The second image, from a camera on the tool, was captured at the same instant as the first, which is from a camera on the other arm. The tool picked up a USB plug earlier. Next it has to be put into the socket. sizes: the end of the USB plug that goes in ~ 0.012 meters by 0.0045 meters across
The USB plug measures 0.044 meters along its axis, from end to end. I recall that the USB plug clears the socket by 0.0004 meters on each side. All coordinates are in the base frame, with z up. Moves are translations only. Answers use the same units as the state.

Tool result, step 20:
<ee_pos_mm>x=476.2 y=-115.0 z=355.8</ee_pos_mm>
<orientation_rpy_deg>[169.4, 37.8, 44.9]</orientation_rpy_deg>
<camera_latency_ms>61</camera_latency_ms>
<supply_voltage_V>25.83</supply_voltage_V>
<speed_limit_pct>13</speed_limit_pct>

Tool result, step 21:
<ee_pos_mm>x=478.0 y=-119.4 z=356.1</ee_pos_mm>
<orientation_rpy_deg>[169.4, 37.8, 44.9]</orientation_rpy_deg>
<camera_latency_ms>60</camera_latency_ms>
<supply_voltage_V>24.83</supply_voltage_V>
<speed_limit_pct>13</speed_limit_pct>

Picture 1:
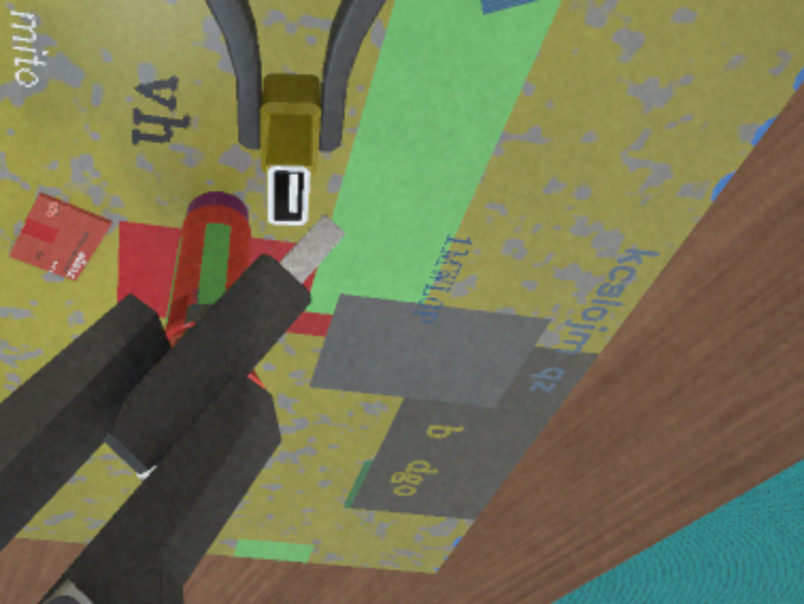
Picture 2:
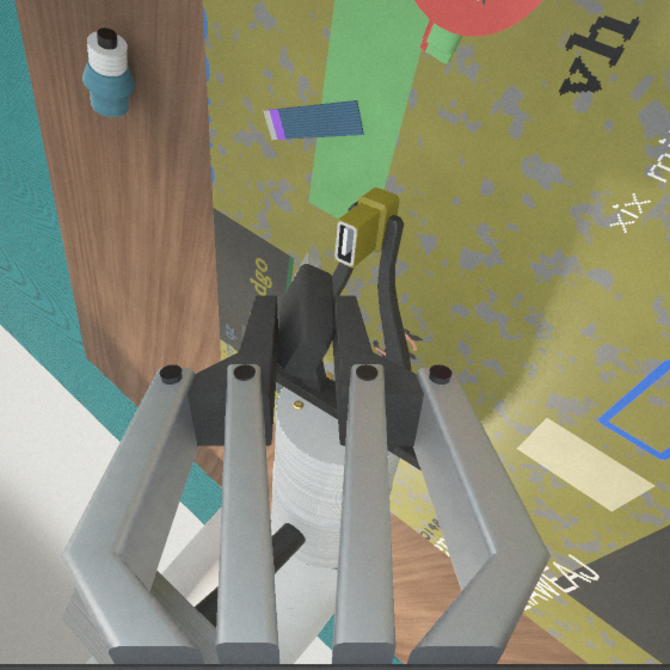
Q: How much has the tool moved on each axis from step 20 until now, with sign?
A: x=1.8 y=-4.4 z=0.3
